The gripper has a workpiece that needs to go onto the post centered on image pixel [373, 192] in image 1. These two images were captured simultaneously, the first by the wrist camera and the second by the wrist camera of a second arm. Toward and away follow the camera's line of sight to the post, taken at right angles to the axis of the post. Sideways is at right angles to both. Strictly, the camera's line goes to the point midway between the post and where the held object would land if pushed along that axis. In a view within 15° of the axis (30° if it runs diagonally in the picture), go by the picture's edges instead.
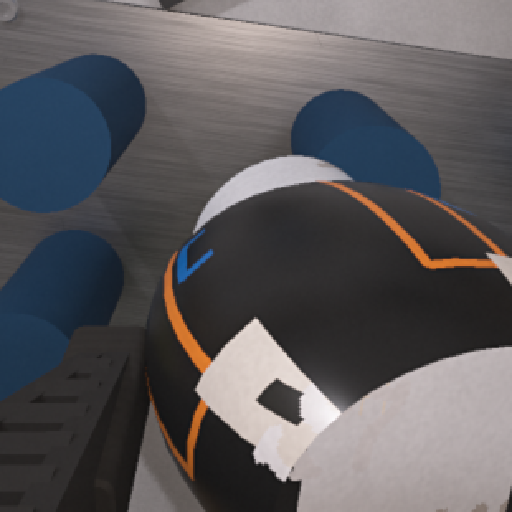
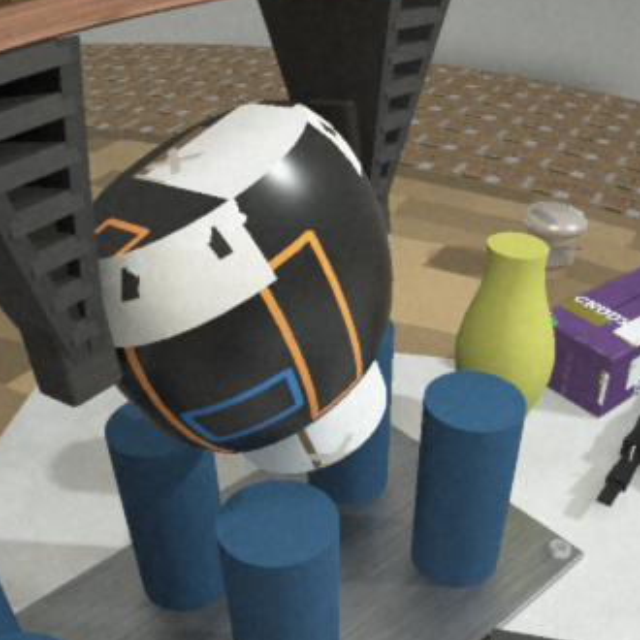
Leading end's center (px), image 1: [283, 247]
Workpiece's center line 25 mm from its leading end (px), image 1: [345, 323]
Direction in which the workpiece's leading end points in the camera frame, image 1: [-0.32, -0.26, 0.91]
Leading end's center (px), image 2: [309, 411]
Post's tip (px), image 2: [277, 521]
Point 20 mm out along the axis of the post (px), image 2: [271, 442]
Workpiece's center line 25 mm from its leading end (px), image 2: [264, 320]
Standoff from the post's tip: 14.3 mm
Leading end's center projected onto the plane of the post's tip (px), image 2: [311, 465]
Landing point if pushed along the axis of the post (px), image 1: [279, 222]

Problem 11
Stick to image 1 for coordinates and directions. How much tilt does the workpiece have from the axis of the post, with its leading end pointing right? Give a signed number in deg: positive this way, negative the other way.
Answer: -13.6

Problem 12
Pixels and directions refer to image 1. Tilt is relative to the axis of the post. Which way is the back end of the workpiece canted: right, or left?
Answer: It's canted right.

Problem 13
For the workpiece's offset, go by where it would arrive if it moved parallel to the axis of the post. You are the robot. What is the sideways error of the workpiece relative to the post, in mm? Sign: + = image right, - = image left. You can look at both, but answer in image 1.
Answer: -18.0 mm

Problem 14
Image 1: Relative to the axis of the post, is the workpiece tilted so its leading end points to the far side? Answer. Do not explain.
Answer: No

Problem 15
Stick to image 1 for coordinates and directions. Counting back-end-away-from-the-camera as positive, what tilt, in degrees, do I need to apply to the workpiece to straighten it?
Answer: -13.7 degrees
